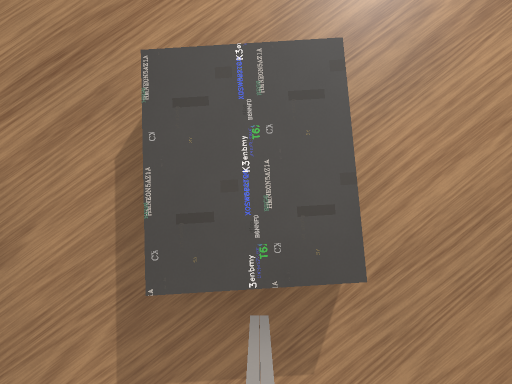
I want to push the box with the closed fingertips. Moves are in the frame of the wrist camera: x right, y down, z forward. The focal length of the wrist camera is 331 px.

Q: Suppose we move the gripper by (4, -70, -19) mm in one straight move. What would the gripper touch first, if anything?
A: Nothing

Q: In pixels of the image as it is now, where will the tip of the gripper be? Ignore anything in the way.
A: (271, 168)

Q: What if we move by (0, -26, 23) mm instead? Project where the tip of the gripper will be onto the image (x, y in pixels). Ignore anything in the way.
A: (259, 266)

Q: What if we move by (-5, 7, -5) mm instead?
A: (247, 367)

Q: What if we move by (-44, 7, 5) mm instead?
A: (156, 354)

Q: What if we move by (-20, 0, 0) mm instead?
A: (210, 343)
